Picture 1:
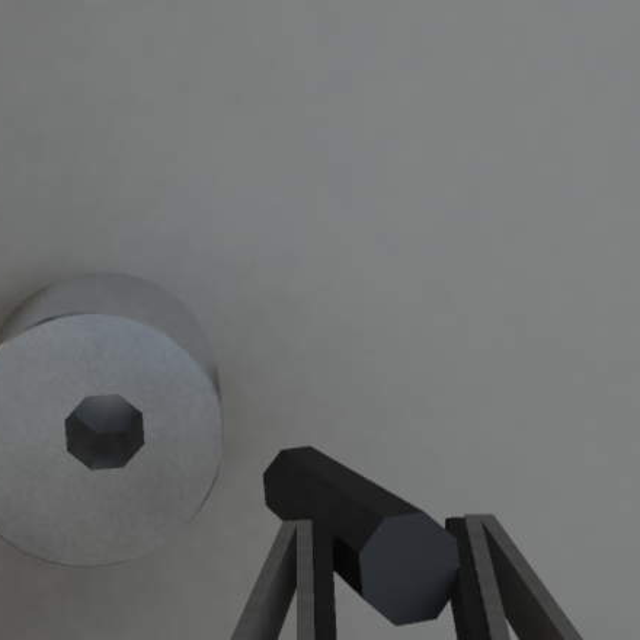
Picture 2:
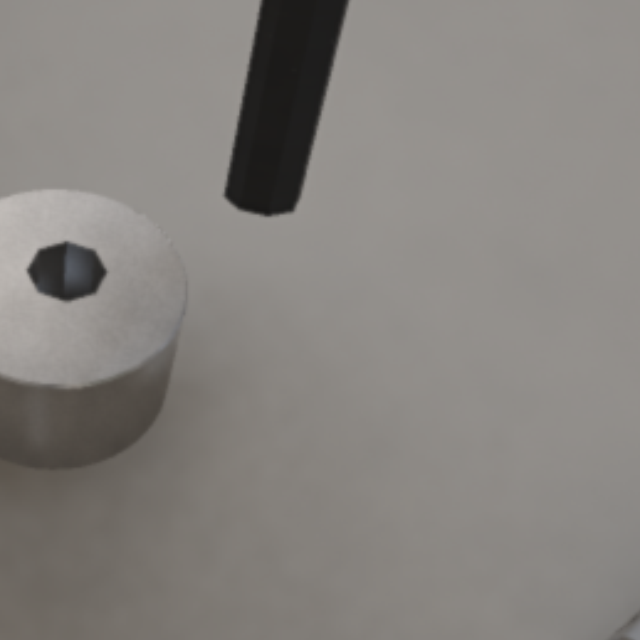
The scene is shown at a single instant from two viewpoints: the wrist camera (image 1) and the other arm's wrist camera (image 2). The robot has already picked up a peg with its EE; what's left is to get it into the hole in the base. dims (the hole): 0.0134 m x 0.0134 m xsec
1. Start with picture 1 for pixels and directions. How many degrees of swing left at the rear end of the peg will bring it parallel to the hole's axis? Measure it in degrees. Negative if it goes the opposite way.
7
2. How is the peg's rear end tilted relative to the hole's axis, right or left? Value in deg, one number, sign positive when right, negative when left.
7
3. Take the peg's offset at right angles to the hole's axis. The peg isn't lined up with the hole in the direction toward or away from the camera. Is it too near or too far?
Too far
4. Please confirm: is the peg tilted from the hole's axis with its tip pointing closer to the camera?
No
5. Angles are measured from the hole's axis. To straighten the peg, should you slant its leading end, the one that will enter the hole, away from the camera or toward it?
toward
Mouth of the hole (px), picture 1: (104, 432)
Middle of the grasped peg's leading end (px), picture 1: (299, 484)
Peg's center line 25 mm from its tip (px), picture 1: (337, 513)
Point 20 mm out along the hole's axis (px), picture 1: (96, 482)
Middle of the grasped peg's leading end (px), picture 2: (261, 197)
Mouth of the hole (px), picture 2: (66, 270)
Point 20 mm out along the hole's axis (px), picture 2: (72, 189)
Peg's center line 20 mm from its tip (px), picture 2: (286, 83)
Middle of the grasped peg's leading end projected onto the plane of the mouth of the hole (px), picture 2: (246, 249)
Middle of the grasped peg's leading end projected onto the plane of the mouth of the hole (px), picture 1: (291, 452)
